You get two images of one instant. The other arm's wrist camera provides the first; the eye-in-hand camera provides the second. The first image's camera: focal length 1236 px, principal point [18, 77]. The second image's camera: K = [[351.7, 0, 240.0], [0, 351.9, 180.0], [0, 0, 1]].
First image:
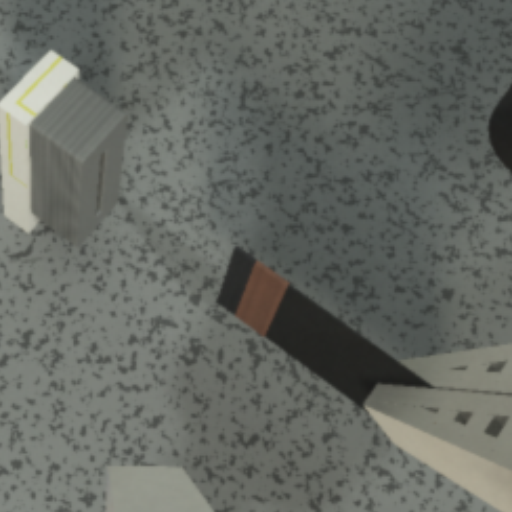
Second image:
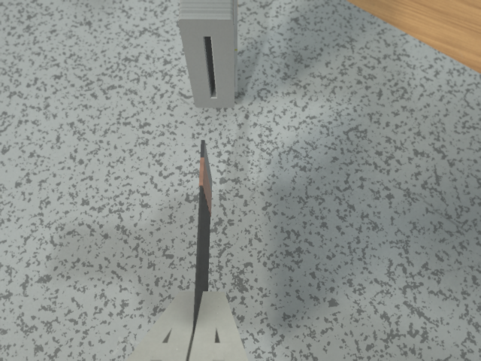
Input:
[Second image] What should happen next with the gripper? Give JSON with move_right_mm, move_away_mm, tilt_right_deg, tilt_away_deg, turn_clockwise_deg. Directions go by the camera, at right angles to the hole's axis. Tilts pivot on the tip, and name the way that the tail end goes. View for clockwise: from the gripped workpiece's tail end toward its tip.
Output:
{"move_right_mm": 0.0, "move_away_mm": 0.0, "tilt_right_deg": 0, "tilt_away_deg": 0, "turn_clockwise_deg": 0}
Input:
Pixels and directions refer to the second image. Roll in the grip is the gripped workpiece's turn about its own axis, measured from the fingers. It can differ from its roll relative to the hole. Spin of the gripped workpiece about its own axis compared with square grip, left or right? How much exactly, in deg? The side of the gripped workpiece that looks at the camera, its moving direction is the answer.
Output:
0.0°
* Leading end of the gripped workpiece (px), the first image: [225, 275]
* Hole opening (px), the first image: [101, 184]
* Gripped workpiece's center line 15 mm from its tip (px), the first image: [302, 330]
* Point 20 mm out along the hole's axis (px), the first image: [195, 252]
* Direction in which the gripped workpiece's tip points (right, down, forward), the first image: [-0.77, -0.54, 0.34]
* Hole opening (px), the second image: [211, 71]
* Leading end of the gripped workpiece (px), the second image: [207, 162]
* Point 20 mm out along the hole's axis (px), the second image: [208, 139]
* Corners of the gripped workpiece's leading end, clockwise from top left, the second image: [201, 140], [204, 140], [212, 180], [209, 180]
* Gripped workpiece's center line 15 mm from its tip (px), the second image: [204, 225]
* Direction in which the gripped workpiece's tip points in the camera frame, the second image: [0.00, -0.93, 0.36]
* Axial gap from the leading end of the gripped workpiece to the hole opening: 26 mm
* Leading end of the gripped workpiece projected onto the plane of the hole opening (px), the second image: [211, 71]
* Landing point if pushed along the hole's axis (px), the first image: [101, 184]
